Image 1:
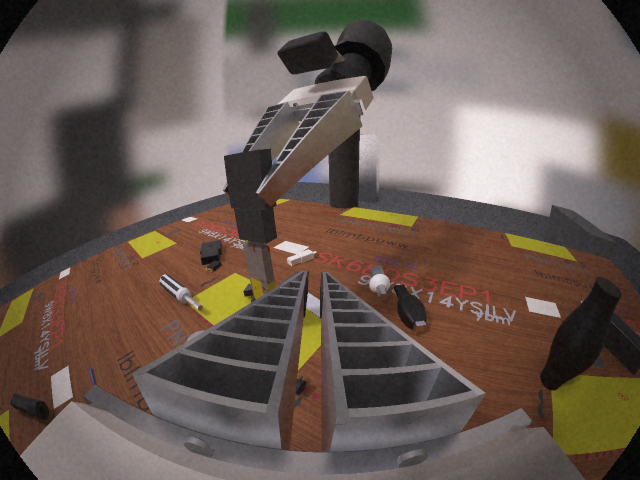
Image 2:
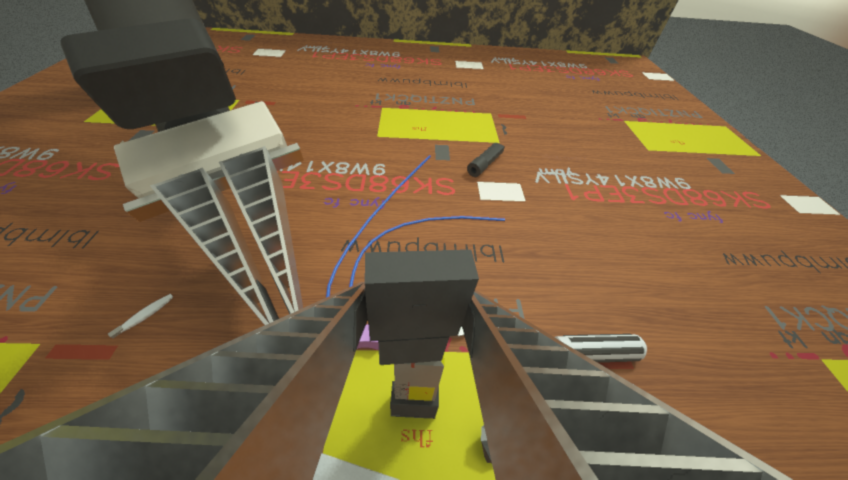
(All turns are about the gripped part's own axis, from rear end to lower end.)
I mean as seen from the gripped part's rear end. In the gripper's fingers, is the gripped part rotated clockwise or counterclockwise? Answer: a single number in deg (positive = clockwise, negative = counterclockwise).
-8.1

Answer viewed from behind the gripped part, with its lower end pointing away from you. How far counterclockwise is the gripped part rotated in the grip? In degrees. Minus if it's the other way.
+8.1
